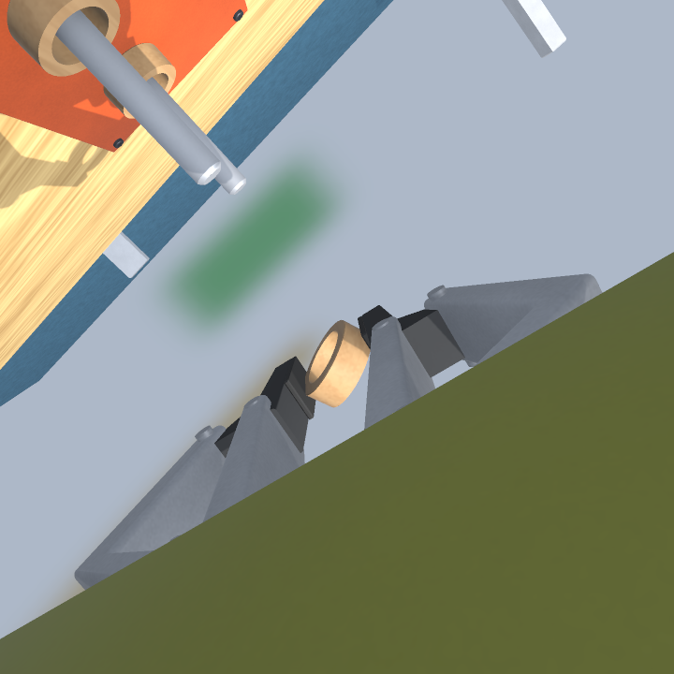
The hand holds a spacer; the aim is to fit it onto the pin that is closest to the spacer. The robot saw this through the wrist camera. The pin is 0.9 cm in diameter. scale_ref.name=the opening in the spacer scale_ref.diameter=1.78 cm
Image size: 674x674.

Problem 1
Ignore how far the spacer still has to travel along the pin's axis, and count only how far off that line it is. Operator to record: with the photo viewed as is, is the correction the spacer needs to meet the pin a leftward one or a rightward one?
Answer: Rightward

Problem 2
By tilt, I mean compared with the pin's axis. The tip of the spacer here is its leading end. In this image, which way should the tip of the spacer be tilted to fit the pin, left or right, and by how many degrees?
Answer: Right, 18 degrees

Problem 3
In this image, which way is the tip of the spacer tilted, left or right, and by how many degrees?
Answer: Left, 18 degrees

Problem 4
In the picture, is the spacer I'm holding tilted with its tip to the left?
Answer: Yes

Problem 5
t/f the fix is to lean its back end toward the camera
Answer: true

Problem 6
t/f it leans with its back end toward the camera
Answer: false

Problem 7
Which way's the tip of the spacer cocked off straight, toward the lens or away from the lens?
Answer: Toward
